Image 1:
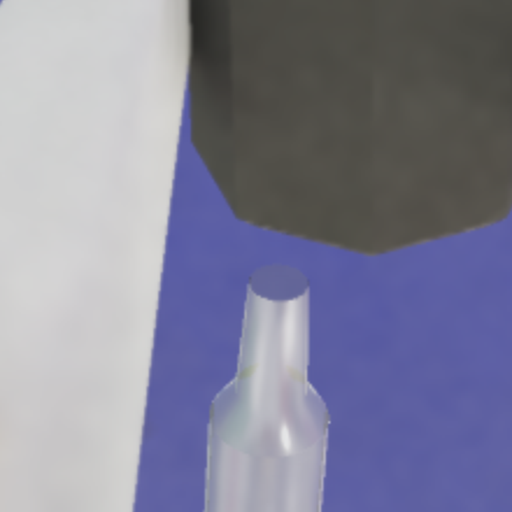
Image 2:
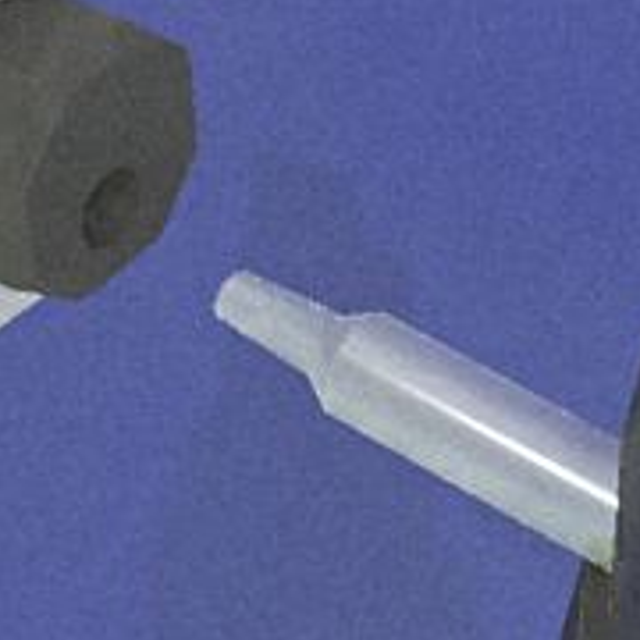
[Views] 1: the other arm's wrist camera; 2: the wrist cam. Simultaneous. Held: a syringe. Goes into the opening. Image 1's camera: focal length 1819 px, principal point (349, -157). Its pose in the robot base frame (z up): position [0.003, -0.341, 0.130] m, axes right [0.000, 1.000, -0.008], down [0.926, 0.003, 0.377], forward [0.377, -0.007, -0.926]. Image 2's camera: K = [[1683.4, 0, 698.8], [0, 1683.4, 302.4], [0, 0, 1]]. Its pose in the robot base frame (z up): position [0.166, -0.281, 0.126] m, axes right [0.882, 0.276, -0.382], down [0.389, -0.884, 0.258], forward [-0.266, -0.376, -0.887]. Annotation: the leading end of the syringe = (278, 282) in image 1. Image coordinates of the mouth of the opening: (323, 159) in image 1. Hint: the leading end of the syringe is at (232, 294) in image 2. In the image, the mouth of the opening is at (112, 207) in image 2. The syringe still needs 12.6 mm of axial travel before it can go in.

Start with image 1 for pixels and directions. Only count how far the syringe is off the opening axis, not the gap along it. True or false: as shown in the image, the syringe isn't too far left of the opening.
False
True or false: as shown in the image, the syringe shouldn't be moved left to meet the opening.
True
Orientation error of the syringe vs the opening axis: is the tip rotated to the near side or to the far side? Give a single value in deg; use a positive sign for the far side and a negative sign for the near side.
1
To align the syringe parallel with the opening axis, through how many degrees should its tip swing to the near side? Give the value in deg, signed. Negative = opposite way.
1
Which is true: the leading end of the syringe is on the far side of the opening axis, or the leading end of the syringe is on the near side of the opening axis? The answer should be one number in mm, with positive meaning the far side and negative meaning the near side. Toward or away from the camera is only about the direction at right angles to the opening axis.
1
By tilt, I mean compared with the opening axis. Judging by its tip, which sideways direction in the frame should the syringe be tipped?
Left
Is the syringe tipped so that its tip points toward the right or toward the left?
Its tip points toward the right.
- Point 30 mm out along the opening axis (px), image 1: (325, 463)
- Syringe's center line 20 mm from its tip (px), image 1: (264, 478)
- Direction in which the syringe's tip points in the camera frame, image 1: [0.07, -0.92, -0.40]
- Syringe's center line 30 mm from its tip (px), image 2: (520, 453)
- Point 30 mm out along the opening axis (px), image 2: (404, 337)
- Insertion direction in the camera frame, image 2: [-0.90, -0.38, 0.23]
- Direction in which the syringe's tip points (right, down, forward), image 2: [-0.87, -0.45, 0.22]
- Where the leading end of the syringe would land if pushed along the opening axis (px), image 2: (115, 241)
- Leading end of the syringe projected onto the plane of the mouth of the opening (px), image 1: (275, 149)
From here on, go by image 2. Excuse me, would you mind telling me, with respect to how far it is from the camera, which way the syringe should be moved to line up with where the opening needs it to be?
Nearer the camera
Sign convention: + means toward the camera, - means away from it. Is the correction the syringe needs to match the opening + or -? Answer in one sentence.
The correction is +.
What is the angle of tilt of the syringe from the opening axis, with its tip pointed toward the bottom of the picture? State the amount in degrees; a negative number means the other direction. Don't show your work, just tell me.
-4
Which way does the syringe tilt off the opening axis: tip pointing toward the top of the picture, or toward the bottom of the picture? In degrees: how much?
Up, 4 degrees
